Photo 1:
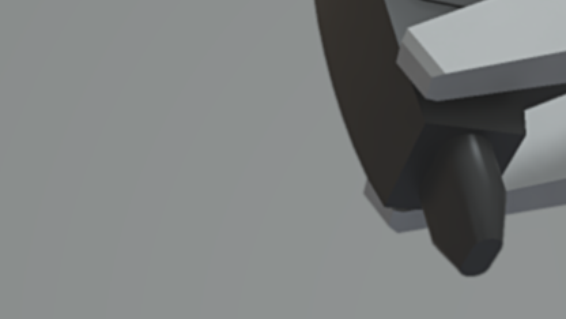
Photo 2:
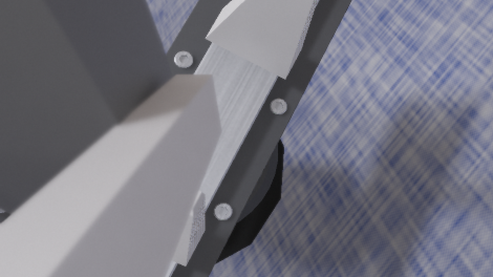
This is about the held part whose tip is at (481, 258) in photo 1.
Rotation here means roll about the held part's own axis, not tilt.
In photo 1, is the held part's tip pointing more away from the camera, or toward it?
Toward

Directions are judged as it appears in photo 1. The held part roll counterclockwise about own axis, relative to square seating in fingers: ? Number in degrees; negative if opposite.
-6.1
